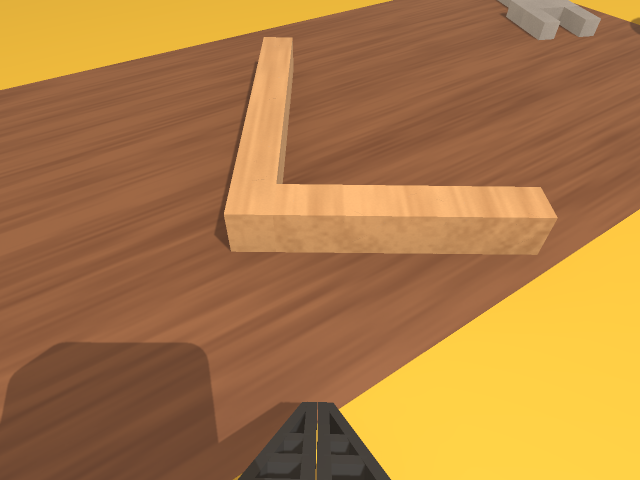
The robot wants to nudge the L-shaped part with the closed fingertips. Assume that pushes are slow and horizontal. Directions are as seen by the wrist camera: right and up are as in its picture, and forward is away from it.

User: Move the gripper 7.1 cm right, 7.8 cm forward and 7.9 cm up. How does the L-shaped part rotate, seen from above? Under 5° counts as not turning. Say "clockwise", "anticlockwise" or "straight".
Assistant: anticlockwise
